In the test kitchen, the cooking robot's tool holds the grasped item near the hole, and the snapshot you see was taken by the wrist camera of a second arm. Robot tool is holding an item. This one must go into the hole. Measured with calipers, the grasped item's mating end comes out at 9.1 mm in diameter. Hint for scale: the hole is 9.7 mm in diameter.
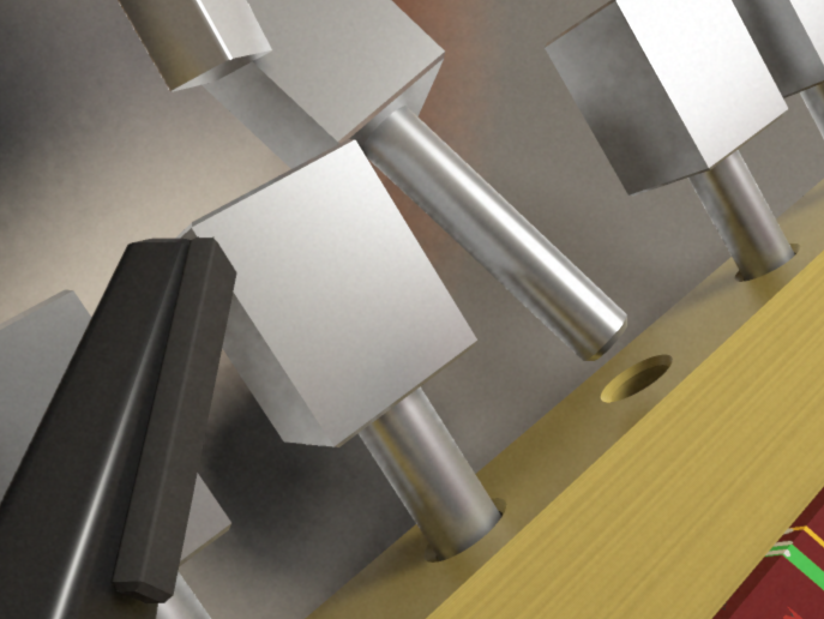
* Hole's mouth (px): (636, 377)
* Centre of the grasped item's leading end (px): (610, 342)
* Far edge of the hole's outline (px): (631, 369)
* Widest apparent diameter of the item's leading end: 49 px
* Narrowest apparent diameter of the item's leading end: 7 px
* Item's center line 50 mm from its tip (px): (354, 101)
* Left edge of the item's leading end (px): (593, 360)
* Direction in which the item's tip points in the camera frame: [0.73, 0.69, 0.04]
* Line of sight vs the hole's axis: 72 deg
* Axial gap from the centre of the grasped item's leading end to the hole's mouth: 6 mm
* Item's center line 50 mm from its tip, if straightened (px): (429, 34)
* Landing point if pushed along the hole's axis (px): (632, 379)
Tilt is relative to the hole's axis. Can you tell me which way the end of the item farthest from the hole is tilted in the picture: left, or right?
Left
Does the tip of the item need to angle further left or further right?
Further left
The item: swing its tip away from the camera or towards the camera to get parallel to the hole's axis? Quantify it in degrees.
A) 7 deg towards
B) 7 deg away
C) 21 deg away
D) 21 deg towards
B
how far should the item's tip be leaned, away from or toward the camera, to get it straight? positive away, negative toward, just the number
+7°
